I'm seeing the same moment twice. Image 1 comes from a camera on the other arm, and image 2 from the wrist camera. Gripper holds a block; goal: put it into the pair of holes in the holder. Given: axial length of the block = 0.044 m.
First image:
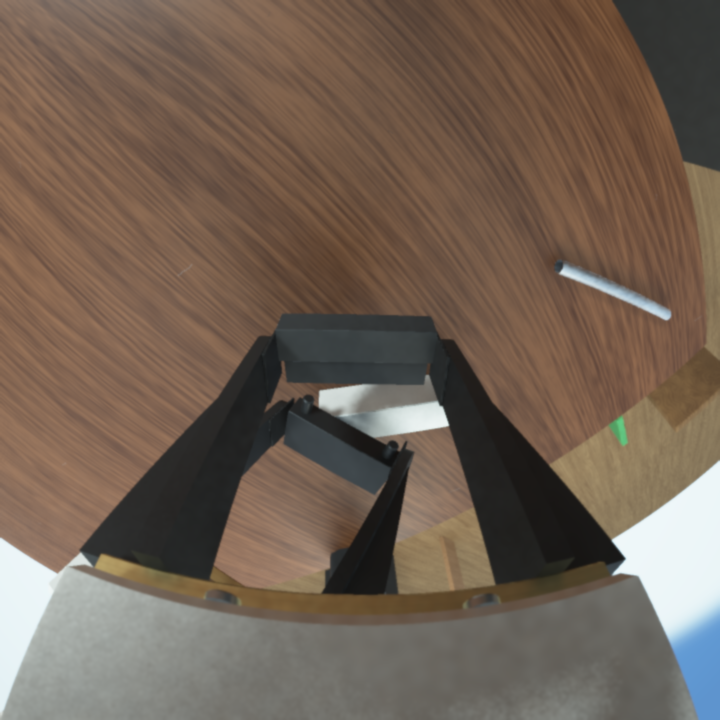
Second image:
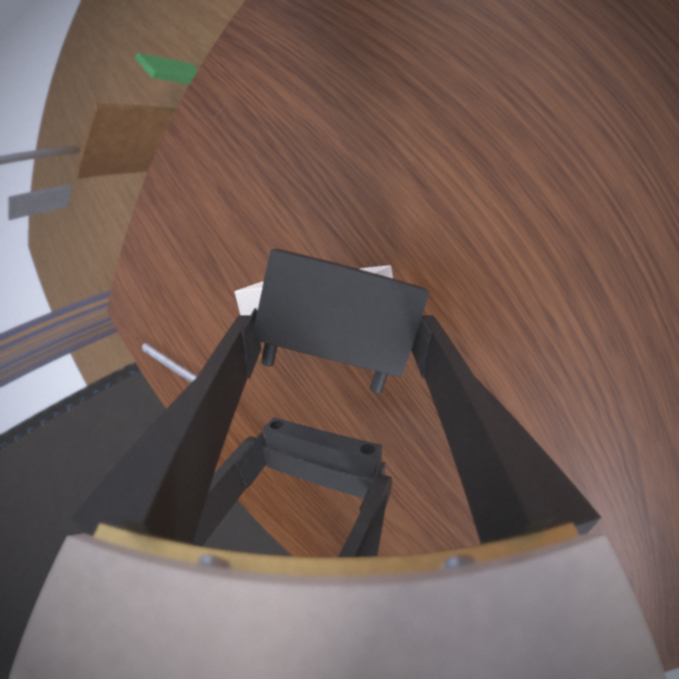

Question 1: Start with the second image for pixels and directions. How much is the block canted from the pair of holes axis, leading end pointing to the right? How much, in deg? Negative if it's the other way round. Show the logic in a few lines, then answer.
Leading end at (321, 378)
30 mm back along its center line: (341, 304)
If it were straight, that would be at (316, 303)
The difference has a component of 25.3 px to the right
At about 2.8 px/mm, that's 25.3 / 2.8 = 9.0 mm
Its back end leans asin(9.0 / 30) = 17° that way, so its leading end points to the left
Answer: -17
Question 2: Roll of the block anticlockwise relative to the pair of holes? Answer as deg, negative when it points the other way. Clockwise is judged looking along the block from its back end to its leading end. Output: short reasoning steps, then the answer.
Across its leading end, its midline runs from (260, 362) to (381, 392)
Matched to the pair of holes, that would run from (270, 355) to (379, 402)
So it's rolled about 23° anticlockwise
Answer: 23
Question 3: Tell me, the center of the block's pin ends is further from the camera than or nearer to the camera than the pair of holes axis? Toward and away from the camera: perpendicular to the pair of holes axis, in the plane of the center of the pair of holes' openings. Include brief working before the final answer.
The second image: leading end at (321, 378), pair of holes at (319, 436)
The first image: leading end at (350, 421), pair of holes at (355, 376)
Let g be the gap along the axis, d the offset away from the second image's camera, and s the offset to the right in the second image
s ≈ 3.0 mm
In the second image it looks 22.5 mm out along the axis: 0.78 g + 0.63 d - 0.01 s = 22.5
In the first image it looks 20.2 mm out along the axis: 0.79 g - 0.53 d - 0.31 s = 20.2
Solving: g = 27.7 mm, d = 1.4 mm
Answer: Further
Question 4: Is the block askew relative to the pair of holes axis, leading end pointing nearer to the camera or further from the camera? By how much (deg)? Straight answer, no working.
4 deg nearer
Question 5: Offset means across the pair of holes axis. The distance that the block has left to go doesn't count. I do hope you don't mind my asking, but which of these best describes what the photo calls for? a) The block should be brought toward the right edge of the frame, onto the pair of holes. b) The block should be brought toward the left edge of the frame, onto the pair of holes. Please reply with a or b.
b
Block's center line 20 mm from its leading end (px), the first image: (341, 442)
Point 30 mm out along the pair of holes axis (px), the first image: (354, 429)
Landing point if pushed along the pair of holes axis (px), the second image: (326, 434)
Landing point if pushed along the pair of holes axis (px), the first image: (351, 372)
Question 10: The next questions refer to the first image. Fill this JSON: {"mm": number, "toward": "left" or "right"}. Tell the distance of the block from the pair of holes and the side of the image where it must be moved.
{"mm": 1.8, "toward": "right"}
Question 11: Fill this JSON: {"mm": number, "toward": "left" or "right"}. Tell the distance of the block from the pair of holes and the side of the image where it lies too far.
{"mm": 1.8, "toward": "left"}
